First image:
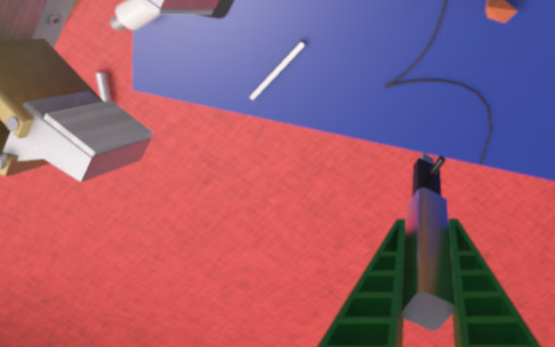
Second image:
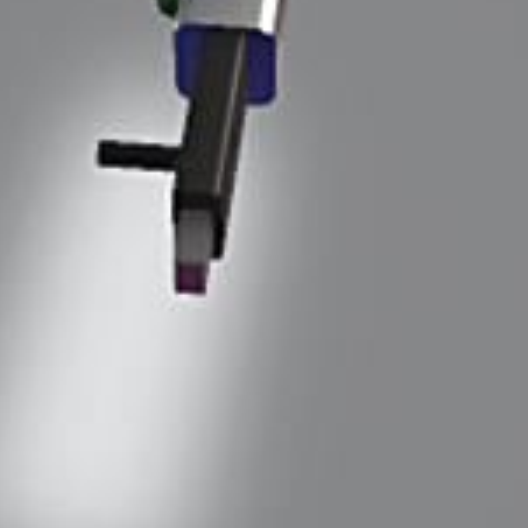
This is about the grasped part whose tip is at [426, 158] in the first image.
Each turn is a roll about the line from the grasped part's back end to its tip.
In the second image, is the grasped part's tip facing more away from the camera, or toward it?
Toward
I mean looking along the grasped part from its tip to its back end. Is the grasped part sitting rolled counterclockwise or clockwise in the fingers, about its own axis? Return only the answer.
Counterclockwise
